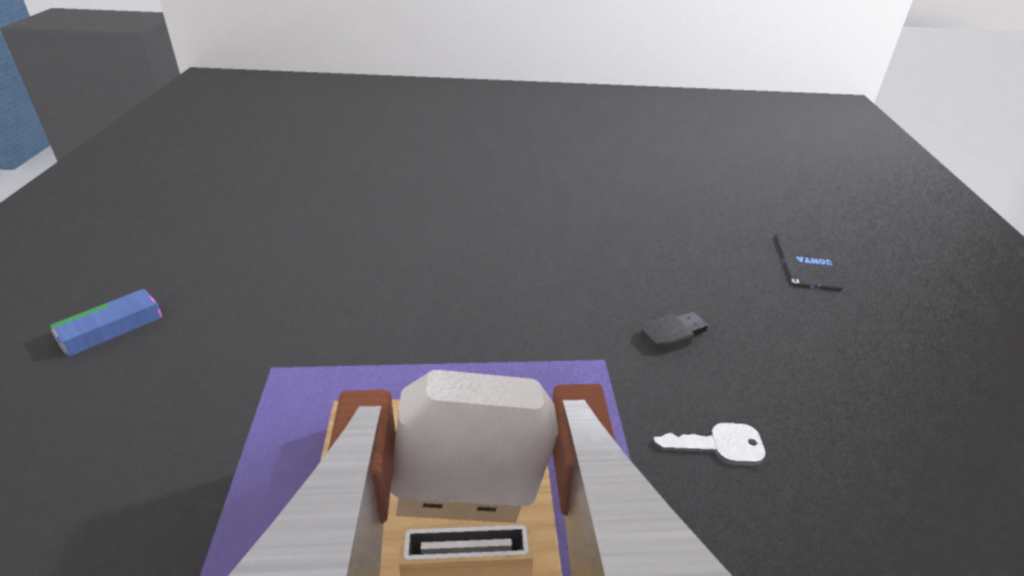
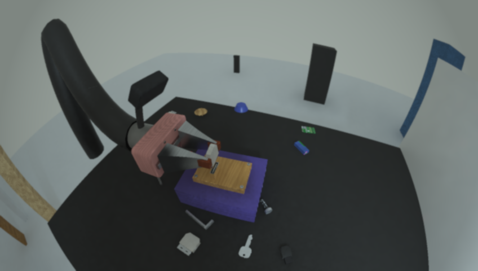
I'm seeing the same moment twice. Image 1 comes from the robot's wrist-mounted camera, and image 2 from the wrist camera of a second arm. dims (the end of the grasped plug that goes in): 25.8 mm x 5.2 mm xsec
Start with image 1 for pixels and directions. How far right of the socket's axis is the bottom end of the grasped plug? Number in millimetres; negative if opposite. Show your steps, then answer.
Leading end at (456, 509), socket at (466, 541)
Gap along the axis ≈ 12.8 mm
Pushed straight in, it lands at (458, 543)
Its miss has a component of 8.2 px left
Scale that way ≈ 4.4 px/mm
Offset = 8.2 / 4.4 = 1.9 mm
Final answer: -1.9

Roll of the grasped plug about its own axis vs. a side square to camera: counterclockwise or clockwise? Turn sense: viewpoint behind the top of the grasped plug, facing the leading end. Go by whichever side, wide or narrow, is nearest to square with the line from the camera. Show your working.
Across its leading end, its midline runs from (396, 506) to (515, 513)
Square to the camera, that would run from (398, 496) to (514, 523)
So it's rolled about 11° counterclockwise
Final answer: counterclockwise

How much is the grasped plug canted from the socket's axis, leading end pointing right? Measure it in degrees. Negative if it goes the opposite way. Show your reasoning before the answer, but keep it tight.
Leading end at (456, 509)
30 mm back along its center line: (479, 415)
If it were straight, that would be at (452, 414)
The difference has a component of 26.2 px right
At about 5.31 px/mm, that's 26.2 / 5.31 = 4.9 mm
Its top leans asin(4.9 / 30) = 9° that way, so its leading end points left
Final answer: -9
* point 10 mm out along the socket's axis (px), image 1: (465, 516)
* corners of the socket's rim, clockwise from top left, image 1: (409, 533), (522, 528), (524, 550), (408, 555)
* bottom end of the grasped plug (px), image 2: (214, 162)
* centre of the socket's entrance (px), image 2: (214, 167)
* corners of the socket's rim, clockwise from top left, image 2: (215, 162), (218, 162), (213, 173), (210, 172)
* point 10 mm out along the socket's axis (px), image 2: (214, 164)
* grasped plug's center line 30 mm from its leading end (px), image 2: (211, 151)
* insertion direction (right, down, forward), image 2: [0.00, 0.77, 0.64]
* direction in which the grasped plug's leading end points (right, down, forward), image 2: [0.04, 0.66, 0.75]
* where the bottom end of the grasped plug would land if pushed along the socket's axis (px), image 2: (214, 166)
